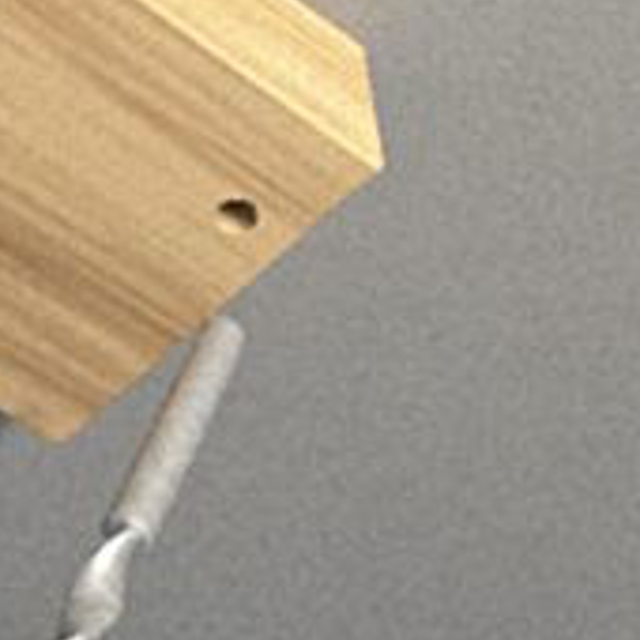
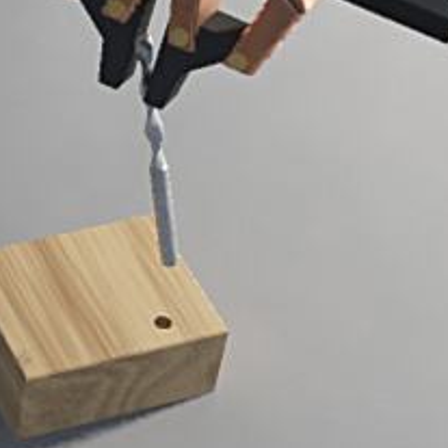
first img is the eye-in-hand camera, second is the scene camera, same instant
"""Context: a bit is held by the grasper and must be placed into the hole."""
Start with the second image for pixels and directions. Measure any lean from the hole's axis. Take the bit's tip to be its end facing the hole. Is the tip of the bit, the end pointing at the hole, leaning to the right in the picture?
Yes
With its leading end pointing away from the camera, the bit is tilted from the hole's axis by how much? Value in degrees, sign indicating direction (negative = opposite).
-10
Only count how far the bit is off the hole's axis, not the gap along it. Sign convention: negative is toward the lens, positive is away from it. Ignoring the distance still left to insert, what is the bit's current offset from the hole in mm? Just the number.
2
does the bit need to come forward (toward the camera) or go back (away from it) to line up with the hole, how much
forward, 2 mm
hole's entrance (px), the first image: (237, 215)
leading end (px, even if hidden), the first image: (224, 333)
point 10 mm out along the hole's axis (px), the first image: (239, 276)
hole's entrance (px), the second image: (163, 322)
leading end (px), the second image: (170, 263)
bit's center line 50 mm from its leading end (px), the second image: (148, 92)
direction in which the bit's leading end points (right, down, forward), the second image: [0.18, 0.82, 0.54]
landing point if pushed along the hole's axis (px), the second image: (158, 316)
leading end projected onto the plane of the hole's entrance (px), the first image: (220, 206)
